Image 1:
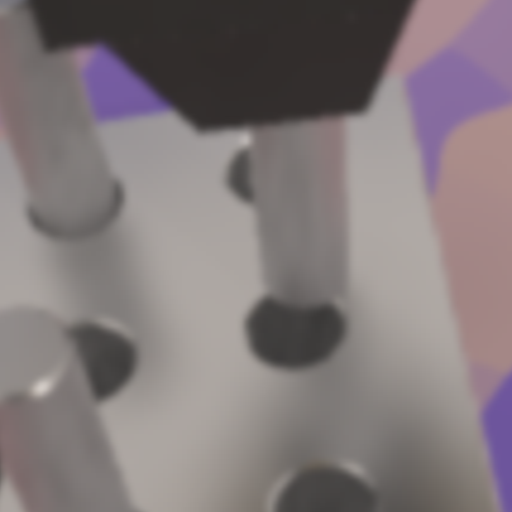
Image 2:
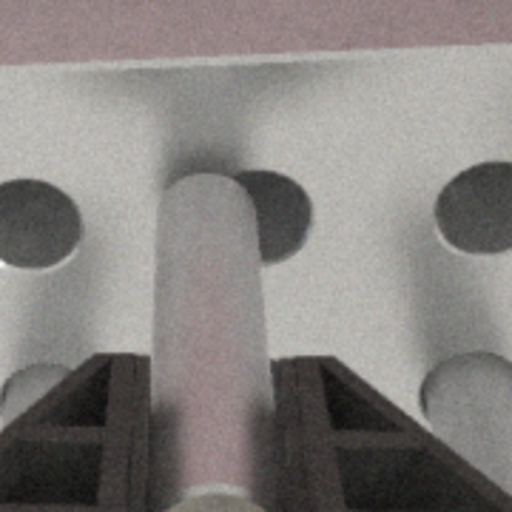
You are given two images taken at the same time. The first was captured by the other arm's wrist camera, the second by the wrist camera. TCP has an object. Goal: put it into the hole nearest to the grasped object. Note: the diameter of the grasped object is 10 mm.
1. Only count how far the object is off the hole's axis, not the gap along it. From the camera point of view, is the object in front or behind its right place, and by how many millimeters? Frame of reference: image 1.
Behind, 5.1 mm

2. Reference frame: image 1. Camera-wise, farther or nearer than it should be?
Farther

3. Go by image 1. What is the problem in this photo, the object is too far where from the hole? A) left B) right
B

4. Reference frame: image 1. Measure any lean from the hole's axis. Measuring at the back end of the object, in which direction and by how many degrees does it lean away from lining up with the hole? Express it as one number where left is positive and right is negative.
-4°
